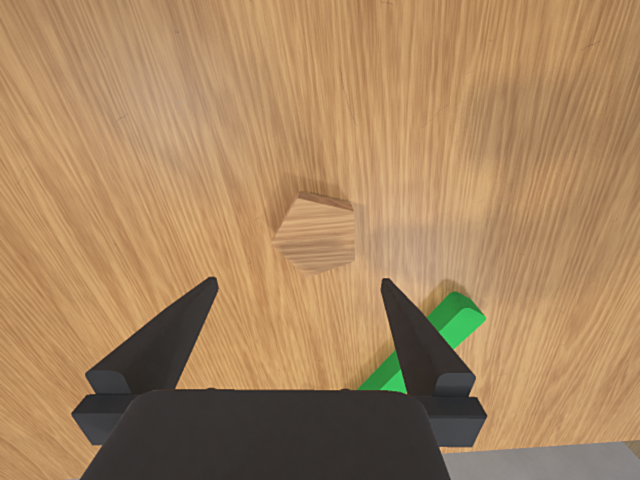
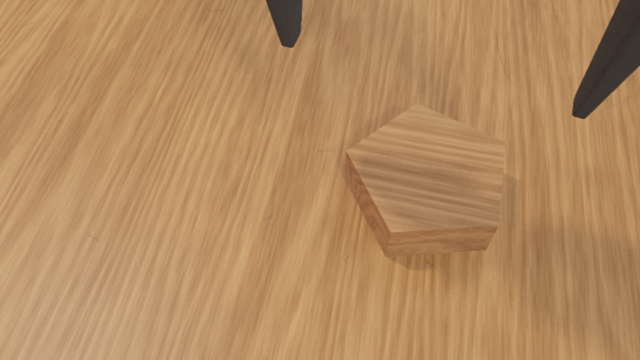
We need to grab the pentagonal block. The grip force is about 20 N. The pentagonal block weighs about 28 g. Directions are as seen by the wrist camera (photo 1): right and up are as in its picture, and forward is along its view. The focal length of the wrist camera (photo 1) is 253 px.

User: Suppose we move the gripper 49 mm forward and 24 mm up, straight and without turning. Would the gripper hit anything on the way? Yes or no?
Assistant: No

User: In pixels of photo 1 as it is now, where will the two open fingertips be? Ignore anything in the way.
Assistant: [245, 238] and [364, 239]

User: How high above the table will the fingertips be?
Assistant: 13 mm

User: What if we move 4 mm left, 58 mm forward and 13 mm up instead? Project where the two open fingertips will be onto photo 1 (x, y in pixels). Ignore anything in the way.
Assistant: [243, 253] and [357, 254]

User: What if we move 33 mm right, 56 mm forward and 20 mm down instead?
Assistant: [292, 296] and [407, 297]
